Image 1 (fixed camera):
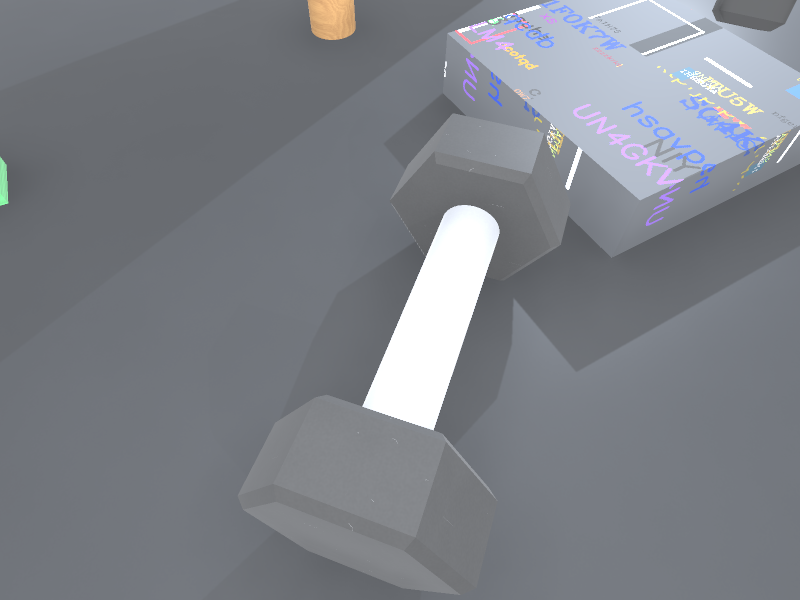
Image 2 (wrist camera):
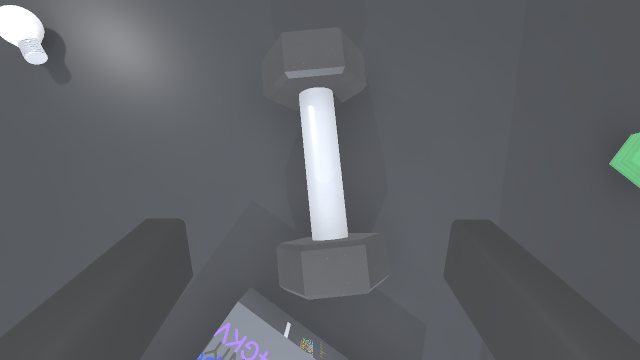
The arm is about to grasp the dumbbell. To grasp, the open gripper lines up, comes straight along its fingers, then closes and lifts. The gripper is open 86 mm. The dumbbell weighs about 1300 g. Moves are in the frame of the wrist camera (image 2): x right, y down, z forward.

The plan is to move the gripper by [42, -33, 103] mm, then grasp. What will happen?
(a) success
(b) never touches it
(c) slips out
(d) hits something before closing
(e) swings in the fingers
d

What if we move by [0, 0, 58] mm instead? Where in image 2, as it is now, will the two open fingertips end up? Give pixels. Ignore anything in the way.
[238, 222] and [399, 223]

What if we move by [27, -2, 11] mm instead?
[275, 235] and [503, 236]
